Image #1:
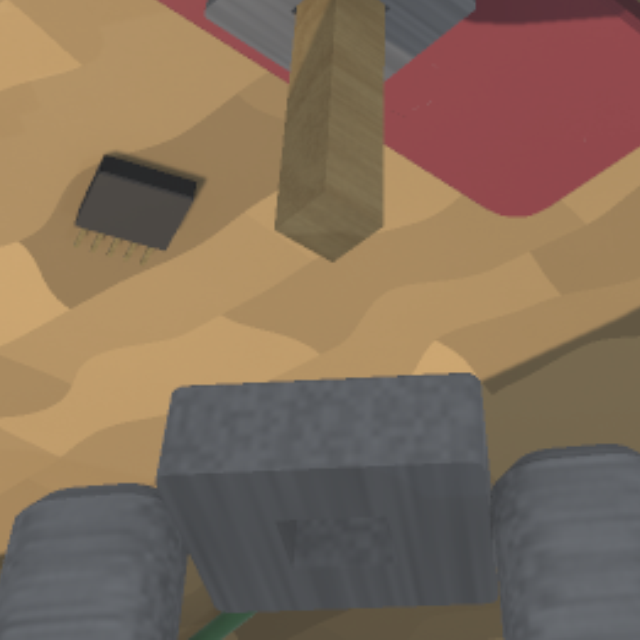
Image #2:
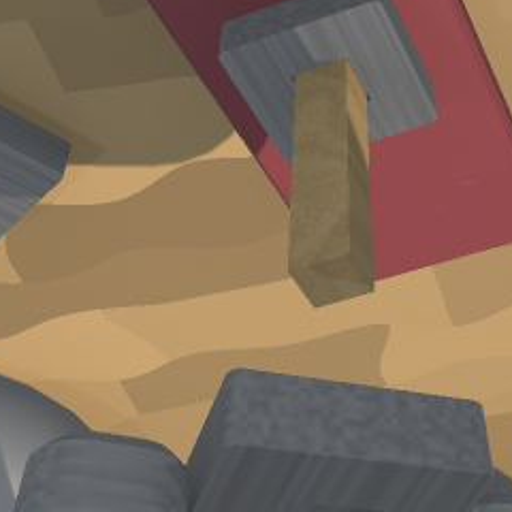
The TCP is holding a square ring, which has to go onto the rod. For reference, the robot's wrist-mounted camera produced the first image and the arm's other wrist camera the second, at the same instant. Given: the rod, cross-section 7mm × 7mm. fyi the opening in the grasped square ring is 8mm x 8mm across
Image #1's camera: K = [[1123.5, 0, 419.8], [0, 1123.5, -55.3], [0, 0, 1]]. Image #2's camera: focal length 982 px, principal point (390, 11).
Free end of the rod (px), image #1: (328, 228)
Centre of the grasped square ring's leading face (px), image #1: (343, 455)
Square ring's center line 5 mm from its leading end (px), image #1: (339, 521)
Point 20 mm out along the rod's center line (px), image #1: (317, 438)
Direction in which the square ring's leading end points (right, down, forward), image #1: [0.00, -0.62, 0.78]
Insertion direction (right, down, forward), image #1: [-0.02, -0.60, 0.80]
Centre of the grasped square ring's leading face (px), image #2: (320, 454)
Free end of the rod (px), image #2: (331, 281)
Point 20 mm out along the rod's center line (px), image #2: (331, 465)
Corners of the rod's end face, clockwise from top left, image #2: (287, 271), (349, 253), (374, 291), (314, 308)
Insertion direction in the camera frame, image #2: [-0.05, -0.61, 0.79]
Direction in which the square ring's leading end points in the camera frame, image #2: [-0.08, -0.59, 0.80]
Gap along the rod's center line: 20.3 mm
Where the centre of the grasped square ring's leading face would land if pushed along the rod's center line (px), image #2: (322, 266)
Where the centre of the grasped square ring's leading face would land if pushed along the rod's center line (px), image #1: (350, 241)
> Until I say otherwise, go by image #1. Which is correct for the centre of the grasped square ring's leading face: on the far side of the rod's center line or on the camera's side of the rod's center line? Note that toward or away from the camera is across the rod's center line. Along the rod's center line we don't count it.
Far side
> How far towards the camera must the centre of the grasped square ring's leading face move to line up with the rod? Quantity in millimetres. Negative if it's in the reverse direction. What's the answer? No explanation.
1.8
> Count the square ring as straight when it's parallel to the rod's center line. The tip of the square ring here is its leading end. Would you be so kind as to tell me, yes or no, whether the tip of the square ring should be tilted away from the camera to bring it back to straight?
Yes
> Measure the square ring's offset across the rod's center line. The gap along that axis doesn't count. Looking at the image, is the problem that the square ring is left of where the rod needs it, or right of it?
It's right of it.
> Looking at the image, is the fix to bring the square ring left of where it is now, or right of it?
The fix is to bring it left.
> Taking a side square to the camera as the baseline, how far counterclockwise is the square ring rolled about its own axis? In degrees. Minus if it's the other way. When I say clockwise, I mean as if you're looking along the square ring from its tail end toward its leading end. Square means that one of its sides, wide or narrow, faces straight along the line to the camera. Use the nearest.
9
